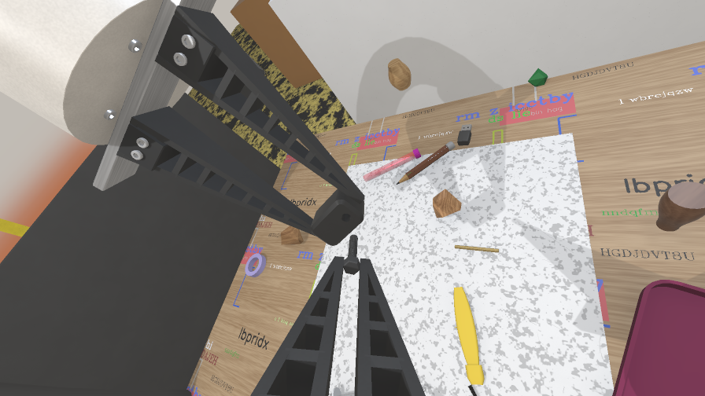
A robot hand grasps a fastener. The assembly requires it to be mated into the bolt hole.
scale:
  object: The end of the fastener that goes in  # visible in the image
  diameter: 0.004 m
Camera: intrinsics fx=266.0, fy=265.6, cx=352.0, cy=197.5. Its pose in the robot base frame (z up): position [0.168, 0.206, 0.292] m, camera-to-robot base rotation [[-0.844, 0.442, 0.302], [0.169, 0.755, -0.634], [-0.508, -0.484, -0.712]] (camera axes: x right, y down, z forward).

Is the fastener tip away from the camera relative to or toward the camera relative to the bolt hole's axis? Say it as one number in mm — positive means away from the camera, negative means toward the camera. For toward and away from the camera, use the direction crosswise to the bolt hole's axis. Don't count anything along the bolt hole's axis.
0.2
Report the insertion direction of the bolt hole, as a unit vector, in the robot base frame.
[0.00, -0.91, -0.42]
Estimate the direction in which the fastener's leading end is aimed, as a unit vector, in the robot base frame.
[0.08, -0.86, -0.51]
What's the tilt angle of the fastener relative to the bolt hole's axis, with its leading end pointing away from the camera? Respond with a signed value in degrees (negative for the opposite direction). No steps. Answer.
8
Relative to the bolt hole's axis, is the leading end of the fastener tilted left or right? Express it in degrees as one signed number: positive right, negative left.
0
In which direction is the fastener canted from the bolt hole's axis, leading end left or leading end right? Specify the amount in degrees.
0 degrees
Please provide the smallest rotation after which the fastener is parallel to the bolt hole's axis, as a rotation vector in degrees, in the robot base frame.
[-6, 2, -4]
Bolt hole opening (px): (346, 217)
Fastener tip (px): (353, 237)
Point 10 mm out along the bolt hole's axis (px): (344, 228)
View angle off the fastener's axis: 30 degrees
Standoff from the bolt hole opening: 16.4 mm
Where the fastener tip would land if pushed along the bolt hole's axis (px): (355, 219)
